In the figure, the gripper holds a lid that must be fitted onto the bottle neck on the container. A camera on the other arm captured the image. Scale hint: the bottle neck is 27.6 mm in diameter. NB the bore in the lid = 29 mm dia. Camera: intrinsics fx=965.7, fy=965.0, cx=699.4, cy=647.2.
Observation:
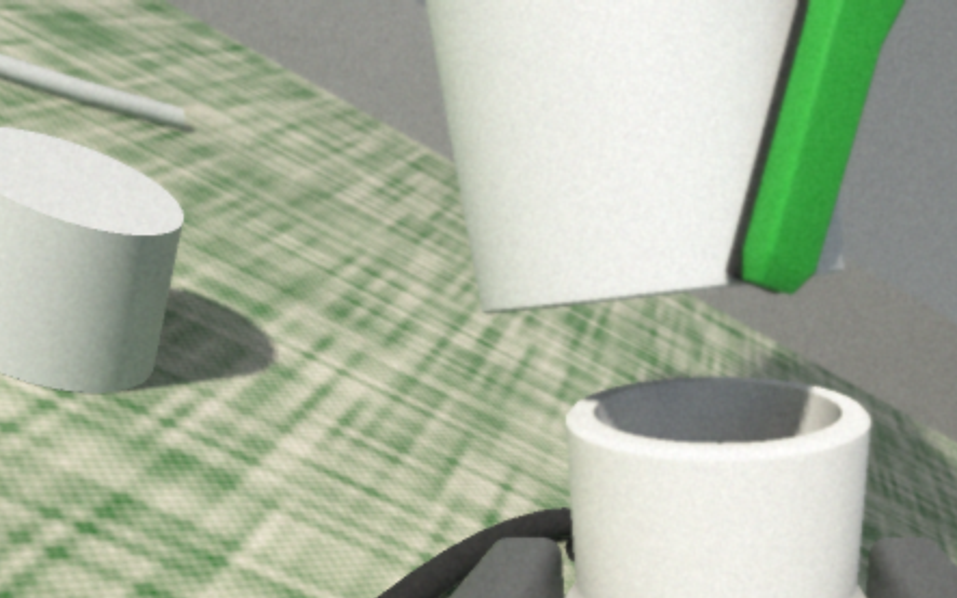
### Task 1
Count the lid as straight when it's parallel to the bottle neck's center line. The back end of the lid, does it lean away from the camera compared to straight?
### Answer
Yes
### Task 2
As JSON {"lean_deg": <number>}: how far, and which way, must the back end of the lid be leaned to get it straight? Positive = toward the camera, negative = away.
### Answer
{"lean_deg": 7}
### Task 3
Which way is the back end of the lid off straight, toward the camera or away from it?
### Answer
Away from the camera, by 7°.
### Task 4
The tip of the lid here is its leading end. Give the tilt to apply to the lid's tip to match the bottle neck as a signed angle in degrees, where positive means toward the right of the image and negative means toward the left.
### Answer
-6°
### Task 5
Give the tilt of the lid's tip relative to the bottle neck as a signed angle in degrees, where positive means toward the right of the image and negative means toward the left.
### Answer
+6°
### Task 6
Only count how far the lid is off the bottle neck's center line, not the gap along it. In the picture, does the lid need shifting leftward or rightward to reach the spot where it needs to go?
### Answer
It needs shifting rightward.
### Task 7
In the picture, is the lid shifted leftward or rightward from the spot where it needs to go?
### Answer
It's shifted leftward.
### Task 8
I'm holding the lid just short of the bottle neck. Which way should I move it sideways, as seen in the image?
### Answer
Right.
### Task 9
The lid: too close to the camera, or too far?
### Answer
Too far
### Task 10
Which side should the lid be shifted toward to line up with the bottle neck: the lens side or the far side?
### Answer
the lens side
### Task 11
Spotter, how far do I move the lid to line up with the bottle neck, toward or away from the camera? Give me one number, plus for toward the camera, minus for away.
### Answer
+8.6 mm
